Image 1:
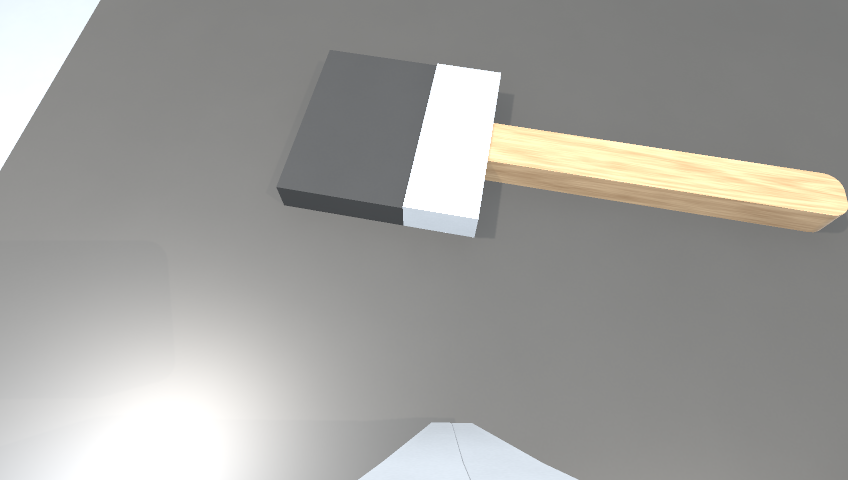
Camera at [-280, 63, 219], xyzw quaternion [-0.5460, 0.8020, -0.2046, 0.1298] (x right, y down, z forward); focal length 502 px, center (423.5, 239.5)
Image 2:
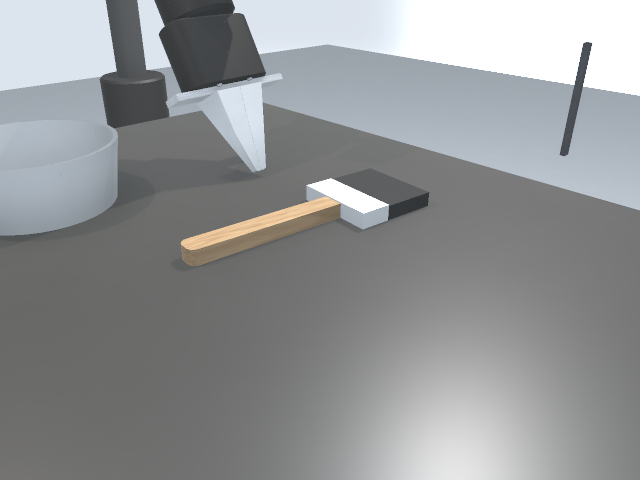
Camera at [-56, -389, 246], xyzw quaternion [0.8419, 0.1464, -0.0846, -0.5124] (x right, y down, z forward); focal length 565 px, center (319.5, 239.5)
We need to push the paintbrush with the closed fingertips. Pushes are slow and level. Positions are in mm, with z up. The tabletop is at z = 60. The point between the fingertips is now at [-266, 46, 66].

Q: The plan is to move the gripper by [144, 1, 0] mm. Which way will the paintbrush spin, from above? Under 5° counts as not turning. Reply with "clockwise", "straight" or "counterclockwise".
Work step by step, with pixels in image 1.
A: The push goes from [451, 432] to [309, 86].
In image 1, it goes mostly up.
The center of mass is at [485, 150].
The push's line passes left of the center of mass.
Pushing up, left of the center of mass, turns it clockwise.
Answer: clockwise
